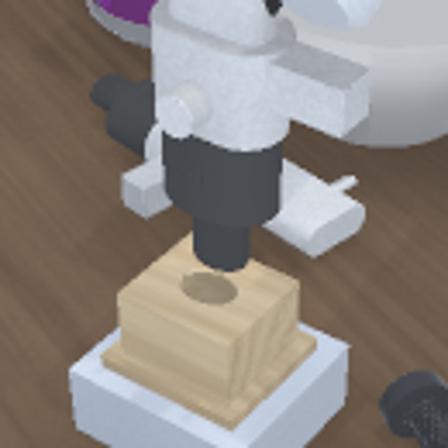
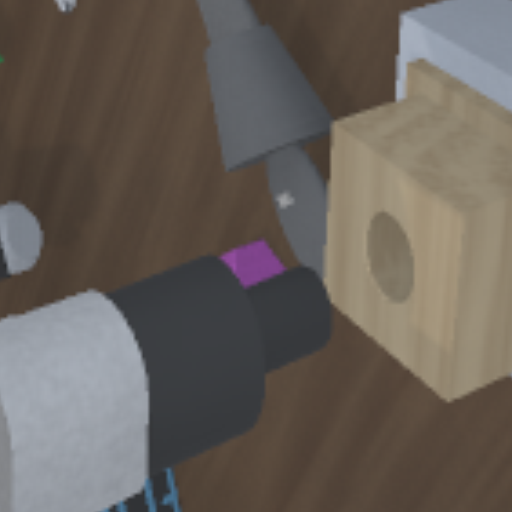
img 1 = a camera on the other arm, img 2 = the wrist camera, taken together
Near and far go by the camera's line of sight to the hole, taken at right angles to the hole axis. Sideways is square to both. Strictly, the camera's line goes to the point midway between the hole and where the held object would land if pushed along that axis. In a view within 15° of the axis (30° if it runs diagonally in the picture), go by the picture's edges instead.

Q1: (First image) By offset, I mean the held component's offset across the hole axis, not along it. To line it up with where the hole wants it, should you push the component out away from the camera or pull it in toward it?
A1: Push out
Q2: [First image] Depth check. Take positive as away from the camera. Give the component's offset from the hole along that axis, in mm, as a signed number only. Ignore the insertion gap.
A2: -3
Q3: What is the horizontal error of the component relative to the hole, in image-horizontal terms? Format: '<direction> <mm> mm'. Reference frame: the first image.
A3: right 2 mm
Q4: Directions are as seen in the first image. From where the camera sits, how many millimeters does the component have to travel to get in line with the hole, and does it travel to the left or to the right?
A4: 2 mm, to the left
